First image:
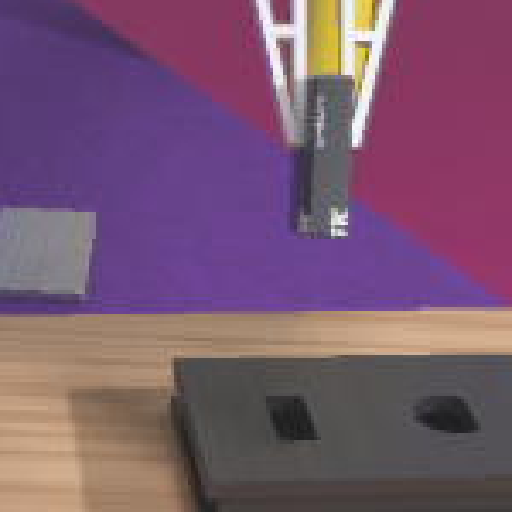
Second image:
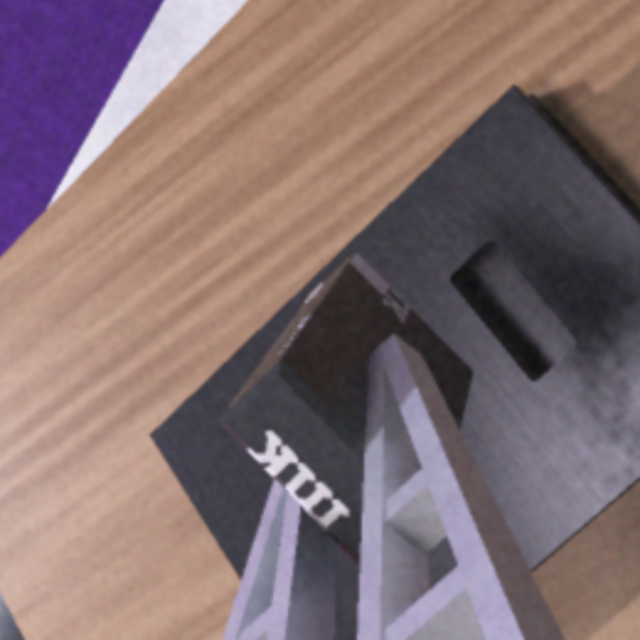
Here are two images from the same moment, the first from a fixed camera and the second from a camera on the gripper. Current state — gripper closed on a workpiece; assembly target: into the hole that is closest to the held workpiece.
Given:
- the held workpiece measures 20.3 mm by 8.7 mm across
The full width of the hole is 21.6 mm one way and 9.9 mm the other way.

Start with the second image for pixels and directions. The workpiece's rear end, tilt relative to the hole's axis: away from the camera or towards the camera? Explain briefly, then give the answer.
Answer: Tip at (391,332)
30 mm back along its center line: (339,445)
If it were straight, that would be at (274,348)
The difference has a component of 45.5 px towards the camera
At about 9.32 px/mm, that's 45.5 / 9.32 = 4.9 mm
Its rear end leans asin(4.9 / 30) = 9° that way, so its tip points away from the camera
=> towards
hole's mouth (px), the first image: (290,417)
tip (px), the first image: (316,235)
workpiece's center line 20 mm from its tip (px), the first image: (320,147)
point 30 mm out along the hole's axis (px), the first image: (302,307)
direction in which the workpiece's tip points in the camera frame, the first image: [-0.04, 0.99, 0.14]
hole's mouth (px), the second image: (511,310)
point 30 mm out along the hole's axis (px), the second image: (449,317)
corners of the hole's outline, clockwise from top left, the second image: (447,278), (490,238), (579,343), (533,384)
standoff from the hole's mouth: 48.4 mm
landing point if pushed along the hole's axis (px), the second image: (506,317)
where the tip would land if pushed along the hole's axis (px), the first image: (296,417)
